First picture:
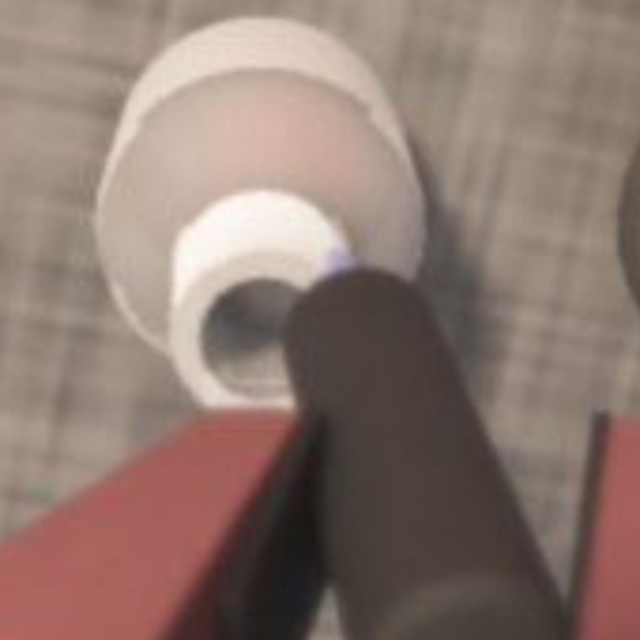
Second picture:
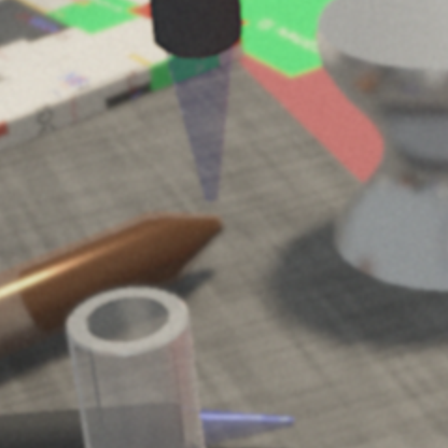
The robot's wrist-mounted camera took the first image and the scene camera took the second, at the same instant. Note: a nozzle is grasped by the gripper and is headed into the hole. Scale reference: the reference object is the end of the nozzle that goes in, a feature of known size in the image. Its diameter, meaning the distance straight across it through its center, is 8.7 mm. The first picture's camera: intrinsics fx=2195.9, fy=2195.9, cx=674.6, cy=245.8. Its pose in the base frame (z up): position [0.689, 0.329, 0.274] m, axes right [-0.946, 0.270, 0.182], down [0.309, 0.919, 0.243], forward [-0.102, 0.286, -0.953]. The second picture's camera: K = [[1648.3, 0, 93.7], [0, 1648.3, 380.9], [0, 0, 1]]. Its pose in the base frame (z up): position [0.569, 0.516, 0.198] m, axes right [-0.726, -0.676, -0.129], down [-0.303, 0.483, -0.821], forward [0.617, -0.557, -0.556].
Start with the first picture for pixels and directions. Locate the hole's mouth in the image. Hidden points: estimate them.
(264, 339)

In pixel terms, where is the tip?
(333, 257)

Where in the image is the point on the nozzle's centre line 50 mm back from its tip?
(402, 468)

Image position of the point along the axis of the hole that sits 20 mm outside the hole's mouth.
(265, 408)

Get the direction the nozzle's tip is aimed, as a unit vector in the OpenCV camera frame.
[-0.23, -0.25, 0.94]

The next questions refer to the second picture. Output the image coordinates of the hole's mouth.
(127, 319)

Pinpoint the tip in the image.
(211, 198)

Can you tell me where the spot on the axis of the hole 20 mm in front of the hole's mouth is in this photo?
(108, 188)

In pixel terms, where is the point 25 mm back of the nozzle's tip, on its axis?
(196, 21)

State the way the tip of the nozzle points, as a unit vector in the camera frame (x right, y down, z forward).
[0.11, 0.79, 0.60]

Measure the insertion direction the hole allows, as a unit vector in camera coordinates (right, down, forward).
[0.13, 0.82, 0.56]

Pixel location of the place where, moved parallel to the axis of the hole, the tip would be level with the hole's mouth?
(222, 305)

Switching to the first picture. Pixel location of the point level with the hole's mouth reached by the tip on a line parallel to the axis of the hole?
(326, 212)

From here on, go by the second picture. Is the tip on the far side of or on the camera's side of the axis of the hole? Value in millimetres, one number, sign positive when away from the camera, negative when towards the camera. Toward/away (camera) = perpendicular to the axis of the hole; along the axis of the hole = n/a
0

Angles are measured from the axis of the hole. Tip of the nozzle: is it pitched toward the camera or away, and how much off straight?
Away, 3°

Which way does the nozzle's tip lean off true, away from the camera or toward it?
Away

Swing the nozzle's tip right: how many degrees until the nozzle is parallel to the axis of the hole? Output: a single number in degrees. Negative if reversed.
1

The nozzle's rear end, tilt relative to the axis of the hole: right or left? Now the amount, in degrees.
right, 1 degree

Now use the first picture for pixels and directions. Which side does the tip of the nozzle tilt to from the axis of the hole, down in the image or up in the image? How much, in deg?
up, 1 degree
